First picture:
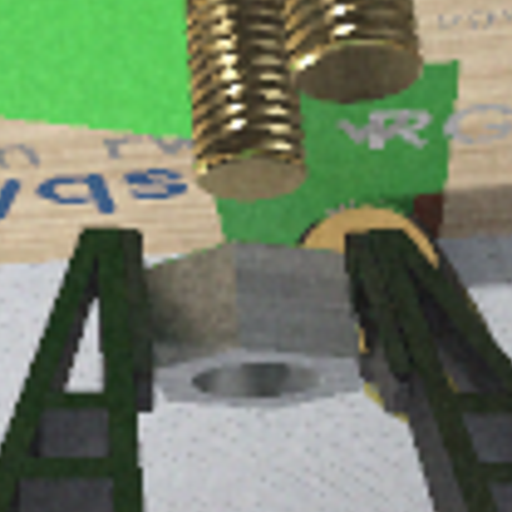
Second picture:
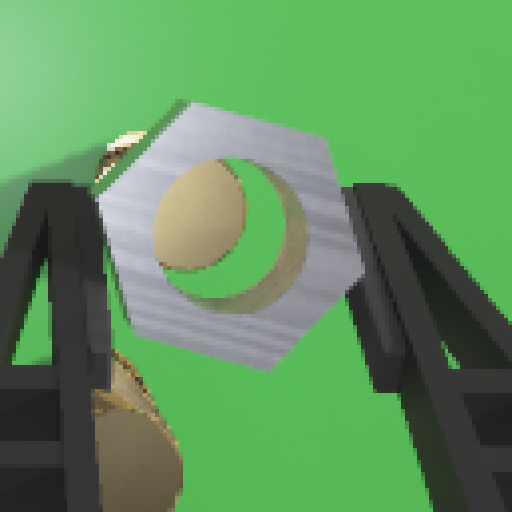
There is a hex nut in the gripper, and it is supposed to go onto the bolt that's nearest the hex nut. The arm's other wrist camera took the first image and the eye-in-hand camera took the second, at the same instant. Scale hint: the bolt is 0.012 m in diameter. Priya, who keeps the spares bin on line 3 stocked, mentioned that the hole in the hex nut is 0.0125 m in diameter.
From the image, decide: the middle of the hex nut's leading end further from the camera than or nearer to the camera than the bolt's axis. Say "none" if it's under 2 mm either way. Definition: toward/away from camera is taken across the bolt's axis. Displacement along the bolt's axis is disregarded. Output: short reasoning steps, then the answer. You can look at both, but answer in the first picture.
Leading end at (249,276), bolt at (251,180)
Gap along the axis ≈ 10.3 mm
Pushed straight on, it lands at (242,178)
Its miss has a component of 2.1 px nearer to the camera
Scale that way ≈ 3.75 px/mm
Offset = 2.1 / 3.75 = 0.6 mm
So: none
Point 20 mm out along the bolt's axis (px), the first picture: (266,377)
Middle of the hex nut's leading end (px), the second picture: (212,224)
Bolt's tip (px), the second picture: (186,209)
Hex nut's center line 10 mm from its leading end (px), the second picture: (230,235)
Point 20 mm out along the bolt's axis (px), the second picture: (217,230)
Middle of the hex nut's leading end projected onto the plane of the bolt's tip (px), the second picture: (196,214)
